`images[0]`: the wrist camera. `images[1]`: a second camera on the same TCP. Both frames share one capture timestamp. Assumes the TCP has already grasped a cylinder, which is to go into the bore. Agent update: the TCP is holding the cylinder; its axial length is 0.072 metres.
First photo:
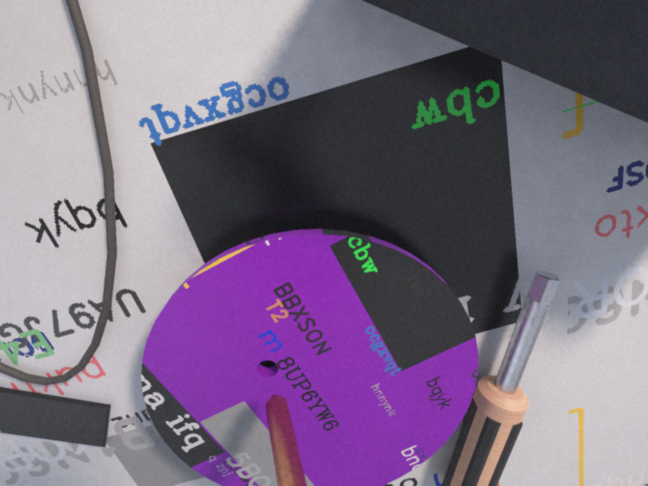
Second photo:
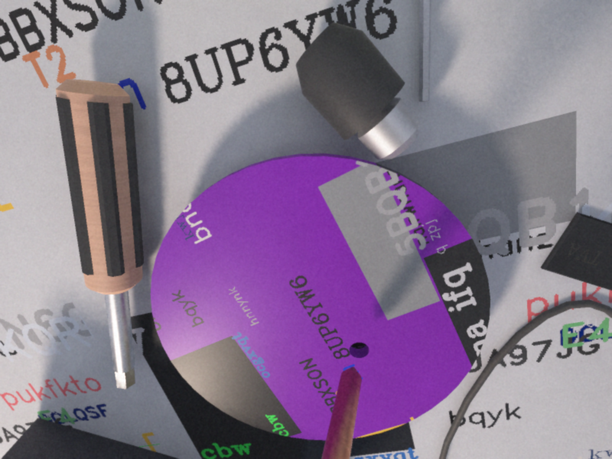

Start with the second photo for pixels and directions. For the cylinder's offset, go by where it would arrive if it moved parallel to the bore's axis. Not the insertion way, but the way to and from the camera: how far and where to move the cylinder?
2.2 mm farther from the camera
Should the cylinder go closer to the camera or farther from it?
Farther
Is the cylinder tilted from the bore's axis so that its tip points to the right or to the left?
Right
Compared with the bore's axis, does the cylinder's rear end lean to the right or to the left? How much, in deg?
12 degrees left
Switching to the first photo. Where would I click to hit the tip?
(274, 395)
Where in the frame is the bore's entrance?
(267, 368)
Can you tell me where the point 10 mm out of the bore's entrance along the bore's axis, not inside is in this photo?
(265, 389)
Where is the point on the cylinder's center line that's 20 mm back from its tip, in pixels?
(284, 446)
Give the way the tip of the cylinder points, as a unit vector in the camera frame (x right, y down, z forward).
[-0.27, -0.33, 0.90]
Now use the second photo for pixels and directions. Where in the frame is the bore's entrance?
(359, 350)
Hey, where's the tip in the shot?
(353, 368)
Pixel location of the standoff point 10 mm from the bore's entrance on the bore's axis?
(361, 370)
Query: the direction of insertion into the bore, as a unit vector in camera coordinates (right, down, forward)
[0.07, -0.38, 0.92]
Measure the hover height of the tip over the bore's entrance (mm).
11.1
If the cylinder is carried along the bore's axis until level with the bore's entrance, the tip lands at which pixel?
(351, 346)
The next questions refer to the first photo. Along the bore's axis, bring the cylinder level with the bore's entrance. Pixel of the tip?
(276, 372)
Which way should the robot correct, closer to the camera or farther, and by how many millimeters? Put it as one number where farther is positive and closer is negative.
-1.4 mm
